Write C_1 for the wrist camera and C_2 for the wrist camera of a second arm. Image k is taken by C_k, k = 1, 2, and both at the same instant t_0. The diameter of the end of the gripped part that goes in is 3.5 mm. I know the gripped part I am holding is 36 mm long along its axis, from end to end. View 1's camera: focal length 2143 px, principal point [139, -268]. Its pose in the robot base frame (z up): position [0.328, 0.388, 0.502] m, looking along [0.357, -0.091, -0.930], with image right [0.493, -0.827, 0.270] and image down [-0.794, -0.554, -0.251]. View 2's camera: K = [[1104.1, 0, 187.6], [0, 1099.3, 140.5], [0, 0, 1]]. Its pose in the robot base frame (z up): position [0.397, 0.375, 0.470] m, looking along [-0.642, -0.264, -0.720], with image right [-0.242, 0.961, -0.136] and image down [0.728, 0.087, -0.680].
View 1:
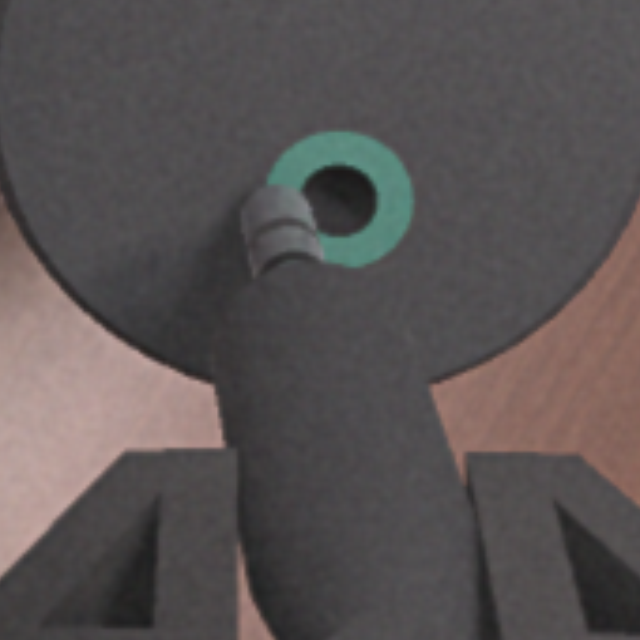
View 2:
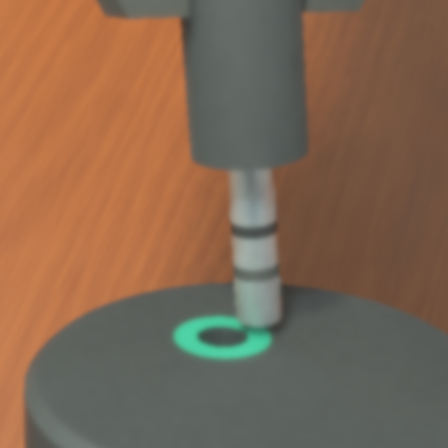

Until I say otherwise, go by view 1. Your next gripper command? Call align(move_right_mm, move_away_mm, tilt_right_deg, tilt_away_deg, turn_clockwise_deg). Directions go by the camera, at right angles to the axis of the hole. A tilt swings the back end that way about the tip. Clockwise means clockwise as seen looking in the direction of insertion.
align(3.2, -0.1, -6, 0, 0)

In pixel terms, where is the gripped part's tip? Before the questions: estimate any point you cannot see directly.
[274, 212]

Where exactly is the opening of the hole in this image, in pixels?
[338, 200]

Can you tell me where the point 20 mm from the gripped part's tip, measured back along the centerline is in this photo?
[329, 427]

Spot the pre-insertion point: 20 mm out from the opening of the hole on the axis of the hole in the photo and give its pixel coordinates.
[360, 412]

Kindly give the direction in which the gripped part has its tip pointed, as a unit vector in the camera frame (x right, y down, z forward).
[-0.05, -0.22, 0.97]

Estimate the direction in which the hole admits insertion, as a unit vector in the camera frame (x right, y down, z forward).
[0.04, -0.23, 0.97]

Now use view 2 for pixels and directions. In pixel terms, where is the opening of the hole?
[222, 337]

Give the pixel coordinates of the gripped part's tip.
[259, 322]

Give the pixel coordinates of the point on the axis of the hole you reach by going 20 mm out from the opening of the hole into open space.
[229, 84]

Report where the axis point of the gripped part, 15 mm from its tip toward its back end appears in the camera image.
[248, 139]

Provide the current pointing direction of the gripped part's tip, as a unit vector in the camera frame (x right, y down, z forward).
[0.07, 0.96, 0.28]

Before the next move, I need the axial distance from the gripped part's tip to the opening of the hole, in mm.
0.7

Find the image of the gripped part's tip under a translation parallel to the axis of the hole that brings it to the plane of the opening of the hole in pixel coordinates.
[259, 330]

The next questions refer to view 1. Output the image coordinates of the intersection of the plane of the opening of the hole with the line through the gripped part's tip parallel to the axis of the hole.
[274, 206]
